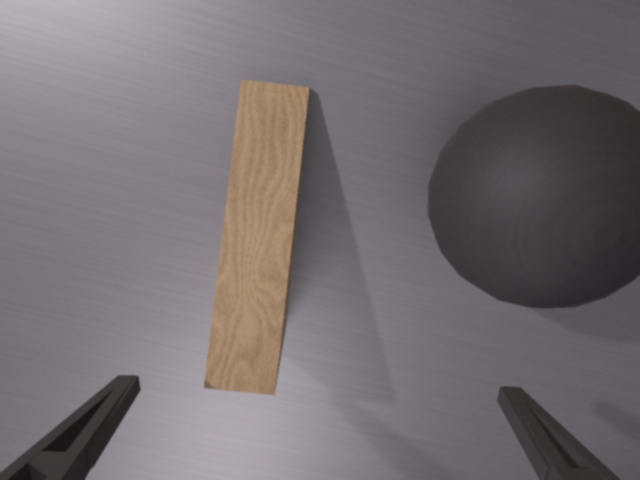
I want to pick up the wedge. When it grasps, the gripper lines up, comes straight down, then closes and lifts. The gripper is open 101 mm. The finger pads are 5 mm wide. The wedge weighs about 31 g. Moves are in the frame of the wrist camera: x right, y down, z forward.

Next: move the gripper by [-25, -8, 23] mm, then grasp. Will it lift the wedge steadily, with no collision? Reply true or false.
true
